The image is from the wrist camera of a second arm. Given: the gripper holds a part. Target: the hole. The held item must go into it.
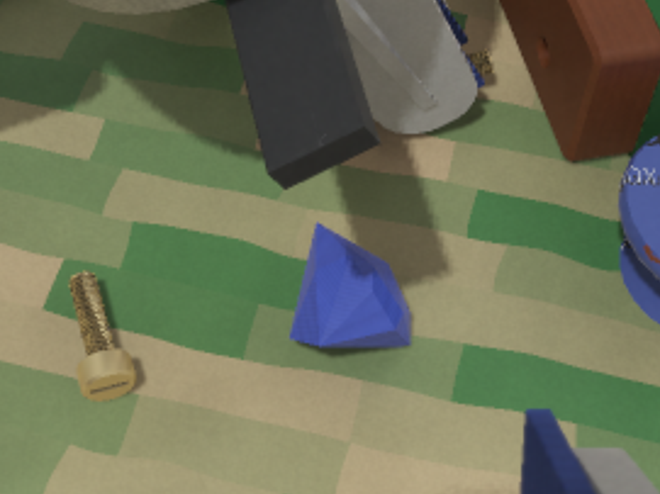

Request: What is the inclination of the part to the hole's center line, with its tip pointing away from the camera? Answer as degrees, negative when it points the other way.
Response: -5
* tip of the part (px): (490,61)
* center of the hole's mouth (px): (543,52)
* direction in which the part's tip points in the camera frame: [0.97, -0.23, 0.09]
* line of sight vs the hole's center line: 71°
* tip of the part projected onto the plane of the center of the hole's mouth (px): (536,54)
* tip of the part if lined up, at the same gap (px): (495,58)
